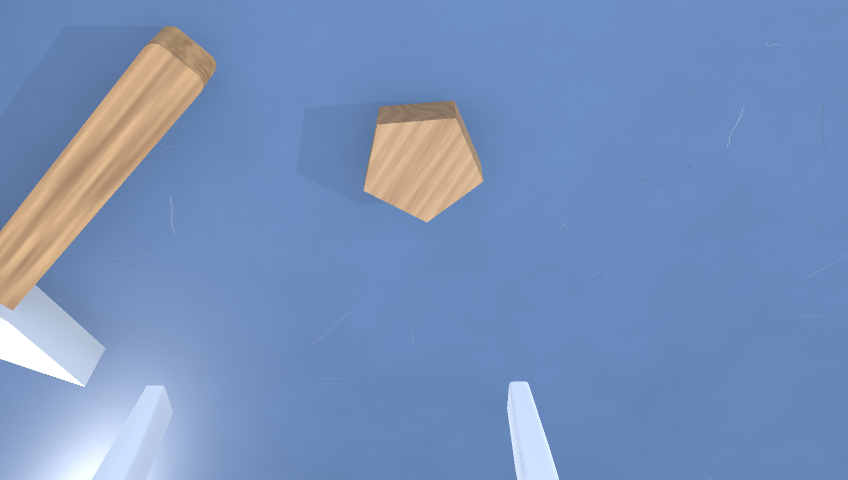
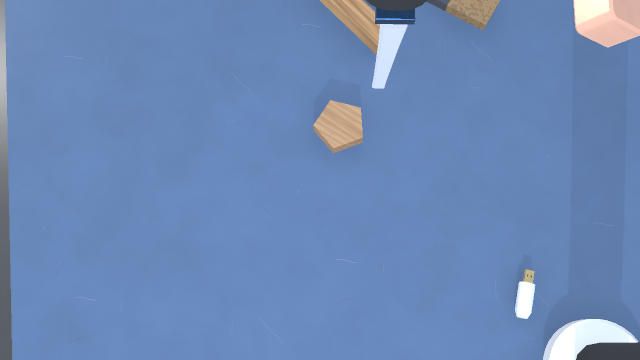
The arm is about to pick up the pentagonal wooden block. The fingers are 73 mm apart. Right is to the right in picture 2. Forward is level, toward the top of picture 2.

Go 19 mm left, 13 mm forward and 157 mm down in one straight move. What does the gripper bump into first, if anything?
The pentagonal wooden block
